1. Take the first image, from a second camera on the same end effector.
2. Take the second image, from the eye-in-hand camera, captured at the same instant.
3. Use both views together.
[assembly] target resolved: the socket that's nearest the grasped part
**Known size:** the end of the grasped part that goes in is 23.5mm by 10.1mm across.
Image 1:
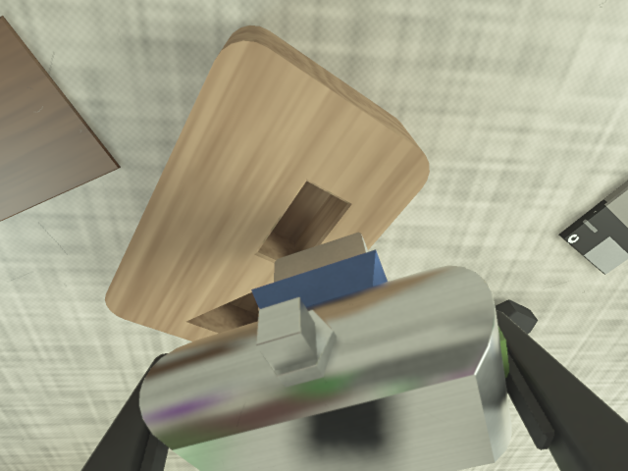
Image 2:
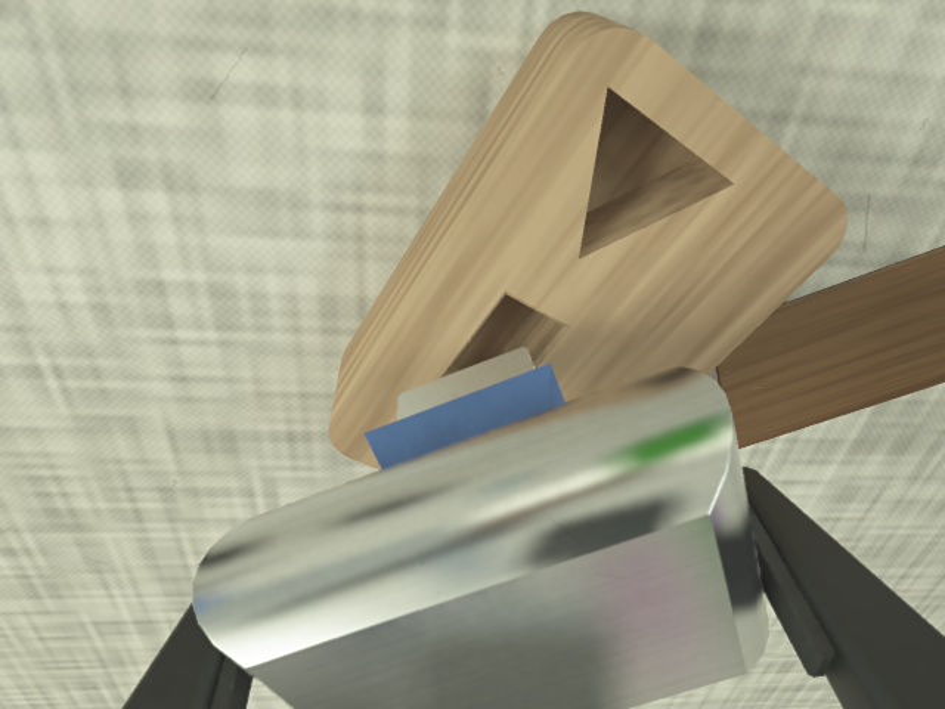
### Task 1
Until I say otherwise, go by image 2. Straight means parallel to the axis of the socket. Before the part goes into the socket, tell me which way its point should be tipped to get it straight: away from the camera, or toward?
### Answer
Toward
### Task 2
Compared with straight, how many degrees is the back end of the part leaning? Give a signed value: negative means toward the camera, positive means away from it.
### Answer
-2°
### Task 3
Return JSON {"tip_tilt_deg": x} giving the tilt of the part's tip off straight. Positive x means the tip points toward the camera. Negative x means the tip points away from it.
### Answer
{"tip_tilt_deg": -2}
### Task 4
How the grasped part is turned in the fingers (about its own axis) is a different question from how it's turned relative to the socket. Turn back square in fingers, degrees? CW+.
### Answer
+15°
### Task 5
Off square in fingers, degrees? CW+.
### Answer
-15°
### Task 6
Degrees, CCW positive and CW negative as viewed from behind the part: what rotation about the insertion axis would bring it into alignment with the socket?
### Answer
36°
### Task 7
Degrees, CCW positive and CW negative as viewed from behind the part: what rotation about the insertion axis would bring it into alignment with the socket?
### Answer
36°
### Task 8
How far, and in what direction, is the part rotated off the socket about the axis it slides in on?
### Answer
36 degrees clockwise
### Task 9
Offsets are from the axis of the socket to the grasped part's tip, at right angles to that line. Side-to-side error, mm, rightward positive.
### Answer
-4.9 mm
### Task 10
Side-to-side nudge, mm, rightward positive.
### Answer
4.9 mm
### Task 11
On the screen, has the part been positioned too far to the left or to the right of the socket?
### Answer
It has been positioned too far to the left.
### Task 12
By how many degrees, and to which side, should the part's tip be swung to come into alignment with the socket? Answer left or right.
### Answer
2 degrees, right
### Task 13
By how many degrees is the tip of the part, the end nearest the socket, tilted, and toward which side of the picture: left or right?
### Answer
2° to the left
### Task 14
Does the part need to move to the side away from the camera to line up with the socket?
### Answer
Yes
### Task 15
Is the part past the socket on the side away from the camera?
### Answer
No
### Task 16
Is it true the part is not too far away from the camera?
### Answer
Yes
